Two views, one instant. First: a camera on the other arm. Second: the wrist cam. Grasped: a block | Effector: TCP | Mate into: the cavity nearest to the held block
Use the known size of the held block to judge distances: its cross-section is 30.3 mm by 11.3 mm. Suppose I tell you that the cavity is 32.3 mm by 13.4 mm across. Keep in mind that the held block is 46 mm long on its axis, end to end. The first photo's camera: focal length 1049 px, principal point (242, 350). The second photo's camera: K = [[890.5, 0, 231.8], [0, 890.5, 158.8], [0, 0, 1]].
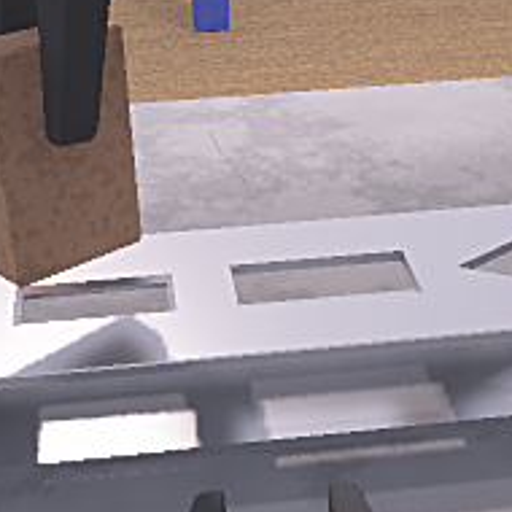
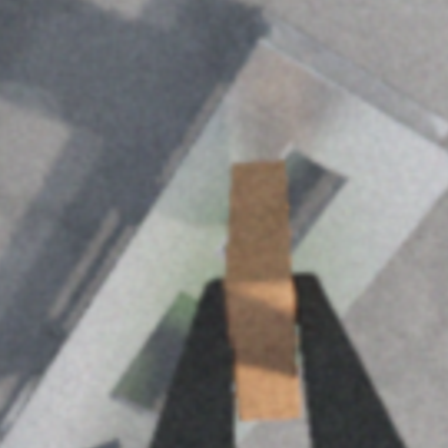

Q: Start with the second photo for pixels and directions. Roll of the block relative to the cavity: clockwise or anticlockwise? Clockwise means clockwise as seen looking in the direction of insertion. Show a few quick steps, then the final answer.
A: Across its tip, its midline runs from (240, 222) to (285, 220)
Matched to the cavity, that would run from (243, 211) to (282, 231)
So it's rolled about 36° anticlockwise
So: anticlockwise
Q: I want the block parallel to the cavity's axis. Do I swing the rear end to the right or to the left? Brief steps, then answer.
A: Tip at (263, 221)
30 mm back along its center line: (263, 302)
If it were straight, that would be at (255, 298)
The difference has a component of 8.2 px to the right
At about 5.3 px/mm, that's 8.2 / 5.3 = 1.5 mm
Its rear end leans asin(1.5 / 30) = 3° that way, so its tip points to the left
So: left
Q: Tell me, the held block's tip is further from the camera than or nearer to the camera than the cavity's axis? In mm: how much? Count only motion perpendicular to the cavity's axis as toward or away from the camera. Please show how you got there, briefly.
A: The second photo: tip at (263, 221), cavity at (279, 216)
The first photo: tip at (67, 257), cavity at (94, 298)
Let g be the gap along the axis, d the offset away from the second photo's camera, and s the offset to the right in the second photo
s ≈ -3.6 mm
In the second photo it looks 1.2 mm out along the axis: 0.48 g + 0.88 d + 0.02 s = 1.2
In the first photo it looks 9.2 mm out along the axis: 0.86 g + 0.21 d + 0.47 s = 9.2
Solving: g = 14.2 mm, d = -6.3 mm
So: nearer, 6.3 mm
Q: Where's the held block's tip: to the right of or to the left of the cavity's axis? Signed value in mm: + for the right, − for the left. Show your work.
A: Tip at (263, 221), cavity at (279, 216)
Gap along the axis ≈ 14.3 mm
Pushed straight in, it lands at (265, 191)
Its miss has a component of 15.2 px to the left
Scale that way ≈ 4.26 px/mm
Offset = 15.2 / 4.26 = 3.6 mm
So: -3.6
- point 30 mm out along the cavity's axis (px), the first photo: (78, 173)
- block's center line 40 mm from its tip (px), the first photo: (41, 65)
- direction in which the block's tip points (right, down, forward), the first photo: [0.04, 0.85, 0.52]
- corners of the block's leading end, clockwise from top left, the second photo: (235, 164), (281, 161), (289, 275), (245, 277)
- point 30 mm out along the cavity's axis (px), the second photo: (274, 286)
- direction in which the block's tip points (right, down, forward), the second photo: [0.03, -0.45, 0.89]
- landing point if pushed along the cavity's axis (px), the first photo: (76, 315)
